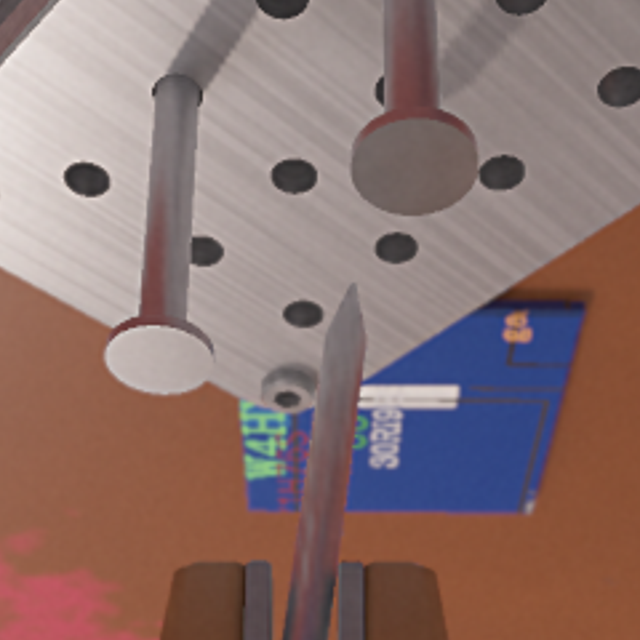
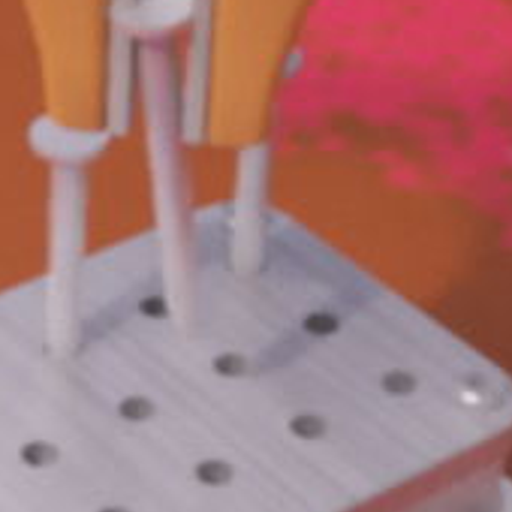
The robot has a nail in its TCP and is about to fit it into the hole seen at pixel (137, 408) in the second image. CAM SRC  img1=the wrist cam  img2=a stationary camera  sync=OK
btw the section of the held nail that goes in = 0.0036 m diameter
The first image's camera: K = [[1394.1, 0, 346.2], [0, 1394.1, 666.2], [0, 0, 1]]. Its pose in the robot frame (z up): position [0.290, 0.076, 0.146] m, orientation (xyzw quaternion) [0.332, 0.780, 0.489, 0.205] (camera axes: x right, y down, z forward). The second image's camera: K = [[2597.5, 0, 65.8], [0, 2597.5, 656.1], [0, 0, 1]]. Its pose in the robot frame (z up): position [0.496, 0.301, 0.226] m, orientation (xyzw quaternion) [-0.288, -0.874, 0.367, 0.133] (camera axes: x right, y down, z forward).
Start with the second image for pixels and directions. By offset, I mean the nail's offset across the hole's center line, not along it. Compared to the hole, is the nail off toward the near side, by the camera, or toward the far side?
Toward the near side, 2.1 mm.
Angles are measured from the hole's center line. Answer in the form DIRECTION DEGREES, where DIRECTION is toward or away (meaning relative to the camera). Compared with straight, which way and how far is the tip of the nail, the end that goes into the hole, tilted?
away 5
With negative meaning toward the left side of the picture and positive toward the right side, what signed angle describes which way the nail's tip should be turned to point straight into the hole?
-7°
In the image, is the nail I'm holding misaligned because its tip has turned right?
Yes
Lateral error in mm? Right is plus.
4.9 mm
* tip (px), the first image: (353, 284)
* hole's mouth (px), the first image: (294, 176)
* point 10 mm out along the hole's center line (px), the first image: (292, 265)
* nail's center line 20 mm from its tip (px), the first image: (324, 494)
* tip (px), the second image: (188, 341)
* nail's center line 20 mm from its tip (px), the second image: (172, 186)
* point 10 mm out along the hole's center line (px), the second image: (141, 332)
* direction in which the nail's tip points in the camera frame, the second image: [0.11, 0.65, 0.75]
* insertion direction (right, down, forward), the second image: [-0.02, 0.72, 0.69]
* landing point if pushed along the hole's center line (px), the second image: (183, 423)
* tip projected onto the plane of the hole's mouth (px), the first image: (352, 190)
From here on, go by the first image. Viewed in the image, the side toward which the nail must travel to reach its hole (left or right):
Left
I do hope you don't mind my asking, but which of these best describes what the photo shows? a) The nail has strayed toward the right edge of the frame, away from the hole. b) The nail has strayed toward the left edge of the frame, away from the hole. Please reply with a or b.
a
